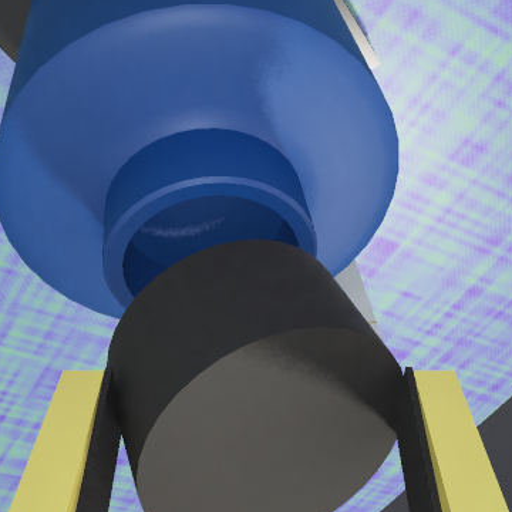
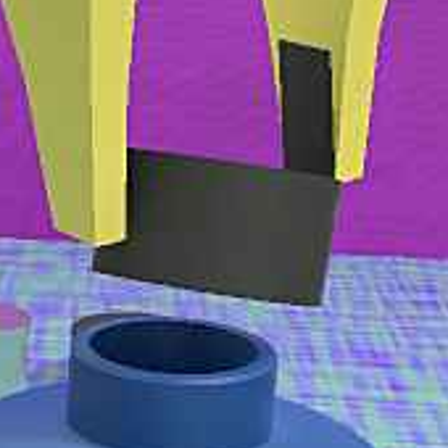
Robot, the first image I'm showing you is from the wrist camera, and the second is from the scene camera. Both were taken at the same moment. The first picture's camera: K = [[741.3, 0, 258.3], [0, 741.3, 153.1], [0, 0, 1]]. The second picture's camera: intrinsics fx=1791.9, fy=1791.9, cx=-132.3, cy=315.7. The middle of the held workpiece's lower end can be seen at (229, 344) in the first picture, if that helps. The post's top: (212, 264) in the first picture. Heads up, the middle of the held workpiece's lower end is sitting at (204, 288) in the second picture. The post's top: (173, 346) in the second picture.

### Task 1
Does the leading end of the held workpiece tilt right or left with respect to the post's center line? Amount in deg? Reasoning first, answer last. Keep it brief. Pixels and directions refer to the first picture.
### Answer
Leading end at (229, 344)
20 mm back along its center line: (266, 418)
If it were straight, that would be at (242, 435)
The difference has a component of 26.2 px right
At about 5.8 px/mm, that's 26.2 / 5.8 = 4.5 mm
Its back end leans asin(4.5 / 20) = 13° that way, so its leading end points left
Answer: 13° left
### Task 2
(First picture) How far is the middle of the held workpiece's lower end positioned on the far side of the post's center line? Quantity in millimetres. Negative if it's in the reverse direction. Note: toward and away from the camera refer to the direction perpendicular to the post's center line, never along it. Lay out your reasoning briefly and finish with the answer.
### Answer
The first picture: leading end at (229, 344), post at (212, 264)
The second picture: leading end at (204, 288), post at (173, 346)
Let g be the gap along the axis, d the offset away from the first picture's camera, and s the offset to the right in the first picture
s ≈ 1.3 mm
In the first picture it looks 15.7 mm out along the axis: 0.7 g + 0.71 d = 15.7
In the second picture it looks 12.6 mm out along the axis: 0.95 g - 0.25 d + 0.19 s = 12.6
Solving: g = 14.9 mm, d = 7.4 mm
Answer: 7.4
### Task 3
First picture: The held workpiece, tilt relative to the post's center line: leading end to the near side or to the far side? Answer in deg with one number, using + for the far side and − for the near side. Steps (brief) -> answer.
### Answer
If it were straight, the held workpiece would be seen about 51° from end-on
It's seen about 44° from end-on
Its back end leans 51 - 44 = 7° to the near side, so its leading end points to the far side
Answer: 7
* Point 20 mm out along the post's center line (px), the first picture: (222, 341)
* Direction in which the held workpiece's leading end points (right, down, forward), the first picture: [-0.35, -0.43, 0.83]
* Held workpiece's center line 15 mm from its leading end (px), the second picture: (216, 217)
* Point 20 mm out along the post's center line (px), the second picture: (179, 256)
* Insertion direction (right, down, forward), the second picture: [-0.01, 0.95, 0.30]
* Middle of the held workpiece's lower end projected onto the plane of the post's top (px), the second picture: (199, 355)
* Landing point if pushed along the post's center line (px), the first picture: (222, 288)
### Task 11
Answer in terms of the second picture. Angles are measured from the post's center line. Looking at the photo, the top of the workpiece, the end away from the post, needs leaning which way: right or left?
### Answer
left
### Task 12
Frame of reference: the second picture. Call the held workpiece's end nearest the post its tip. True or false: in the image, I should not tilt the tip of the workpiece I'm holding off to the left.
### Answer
True
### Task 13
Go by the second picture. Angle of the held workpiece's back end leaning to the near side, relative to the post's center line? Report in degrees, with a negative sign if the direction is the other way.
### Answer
-14
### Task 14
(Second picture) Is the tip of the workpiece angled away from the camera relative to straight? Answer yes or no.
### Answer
no
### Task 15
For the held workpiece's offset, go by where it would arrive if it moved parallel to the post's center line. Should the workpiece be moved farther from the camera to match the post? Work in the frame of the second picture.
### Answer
Yes
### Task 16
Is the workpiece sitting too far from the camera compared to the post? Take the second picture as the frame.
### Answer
No
